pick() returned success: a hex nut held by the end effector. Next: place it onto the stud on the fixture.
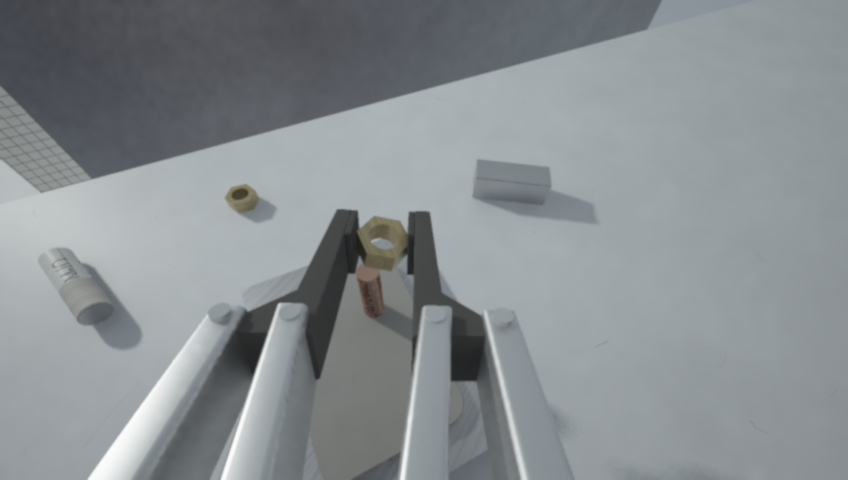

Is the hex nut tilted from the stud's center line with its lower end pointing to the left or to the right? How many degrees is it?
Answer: 11° left

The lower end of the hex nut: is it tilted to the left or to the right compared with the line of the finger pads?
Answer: left

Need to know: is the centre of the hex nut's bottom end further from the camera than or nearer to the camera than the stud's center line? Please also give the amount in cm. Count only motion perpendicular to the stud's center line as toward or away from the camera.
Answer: 0.56 cm nearer

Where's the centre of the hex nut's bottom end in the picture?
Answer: [381, 250]

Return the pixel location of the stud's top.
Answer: [367, 271]

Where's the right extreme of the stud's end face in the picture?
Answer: [379, 269]

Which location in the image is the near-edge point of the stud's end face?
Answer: [369, 281]

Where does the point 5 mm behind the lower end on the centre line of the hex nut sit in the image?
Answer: [382, 242]

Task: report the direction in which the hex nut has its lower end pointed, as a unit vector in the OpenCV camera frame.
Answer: [-0.23, 0.58, 0.79]

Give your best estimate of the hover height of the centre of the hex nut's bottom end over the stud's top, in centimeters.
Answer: 2.18

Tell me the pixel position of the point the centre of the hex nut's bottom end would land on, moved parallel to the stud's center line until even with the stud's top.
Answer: [384, 281]
